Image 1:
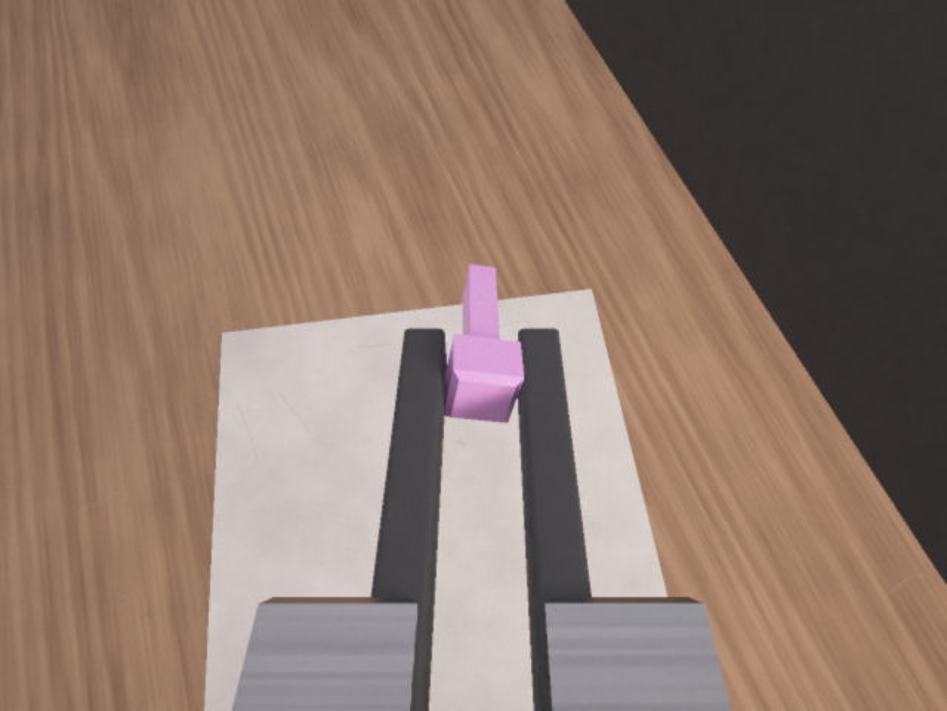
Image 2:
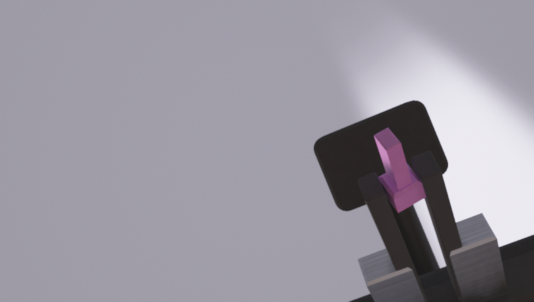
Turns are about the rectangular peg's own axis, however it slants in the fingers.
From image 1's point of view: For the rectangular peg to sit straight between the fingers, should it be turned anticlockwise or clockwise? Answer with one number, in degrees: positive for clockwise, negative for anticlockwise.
-11
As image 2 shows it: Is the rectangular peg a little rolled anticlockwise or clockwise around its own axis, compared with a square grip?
anticlockwise
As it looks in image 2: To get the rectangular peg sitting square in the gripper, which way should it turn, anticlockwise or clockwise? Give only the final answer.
clockwise
